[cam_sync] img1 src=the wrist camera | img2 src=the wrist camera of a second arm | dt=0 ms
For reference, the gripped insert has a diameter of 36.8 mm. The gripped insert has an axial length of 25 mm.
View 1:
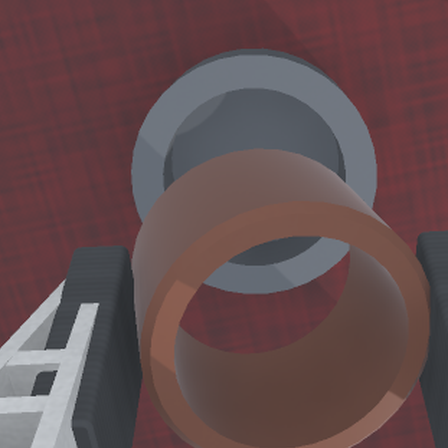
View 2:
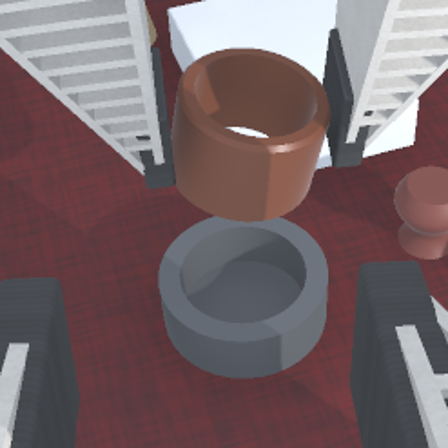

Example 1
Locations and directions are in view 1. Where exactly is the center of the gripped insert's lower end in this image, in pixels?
[256, 268]
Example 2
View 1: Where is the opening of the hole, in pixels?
[254, 180]
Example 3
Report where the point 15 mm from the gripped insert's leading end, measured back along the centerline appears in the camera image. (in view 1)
[277, 312]
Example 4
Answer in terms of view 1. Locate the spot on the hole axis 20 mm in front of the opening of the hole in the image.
[253, 205]
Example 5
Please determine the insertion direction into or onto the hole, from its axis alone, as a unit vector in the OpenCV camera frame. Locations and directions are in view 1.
[-0.03, -0.31, 0.95]
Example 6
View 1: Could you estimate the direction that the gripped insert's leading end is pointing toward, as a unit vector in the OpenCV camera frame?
[-0.22, -0.37, 0.90]
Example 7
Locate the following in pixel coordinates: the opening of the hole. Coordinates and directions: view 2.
[243, 272]
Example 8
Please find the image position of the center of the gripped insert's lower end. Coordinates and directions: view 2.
[239, 166]
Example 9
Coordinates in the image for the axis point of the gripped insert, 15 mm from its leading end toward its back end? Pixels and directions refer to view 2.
[249, 124]
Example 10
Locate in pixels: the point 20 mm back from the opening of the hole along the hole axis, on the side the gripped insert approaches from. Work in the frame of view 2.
[240, 225]
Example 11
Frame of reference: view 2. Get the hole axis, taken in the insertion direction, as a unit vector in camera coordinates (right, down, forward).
[0.05, 0.64, 0.77]
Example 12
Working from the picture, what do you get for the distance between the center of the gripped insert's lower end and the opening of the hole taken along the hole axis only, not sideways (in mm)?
45 mm
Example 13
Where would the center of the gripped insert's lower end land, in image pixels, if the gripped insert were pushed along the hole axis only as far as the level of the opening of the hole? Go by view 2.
[246, 280]
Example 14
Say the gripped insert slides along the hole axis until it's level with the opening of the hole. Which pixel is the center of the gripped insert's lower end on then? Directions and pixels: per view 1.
[258, 194]
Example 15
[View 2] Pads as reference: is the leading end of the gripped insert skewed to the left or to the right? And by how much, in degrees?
Left, 10.9°
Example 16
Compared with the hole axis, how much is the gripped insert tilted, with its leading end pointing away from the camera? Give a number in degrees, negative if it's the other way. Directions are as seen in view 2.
3.3
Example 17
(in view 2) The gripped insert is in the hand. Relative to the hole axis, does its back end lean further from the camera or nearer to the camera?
Nearer
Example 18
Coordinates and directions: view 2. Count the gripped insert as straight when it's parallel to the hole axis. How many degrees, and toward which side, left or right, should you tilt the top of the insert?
11.2 degrees, left
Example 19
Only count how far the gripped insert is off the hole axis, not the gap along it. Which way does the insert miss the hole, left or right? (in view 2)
right
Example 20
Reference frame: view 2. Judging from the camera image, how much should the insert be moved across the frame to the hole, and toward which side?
1 mm toward the left
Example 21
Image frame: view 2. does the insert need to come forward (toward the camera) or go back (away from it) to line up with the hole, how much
back, 3 mm
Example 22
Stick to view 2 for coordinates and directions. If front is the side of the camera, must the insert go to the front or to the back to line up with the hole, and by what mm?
To the back, 3 mm.
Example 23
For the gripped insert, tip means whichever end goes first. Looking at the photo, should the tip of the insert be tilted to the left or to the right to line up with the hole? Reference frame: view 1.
To the right.
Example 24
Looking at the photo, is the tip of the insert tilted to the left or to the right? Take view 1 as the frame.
To the left.
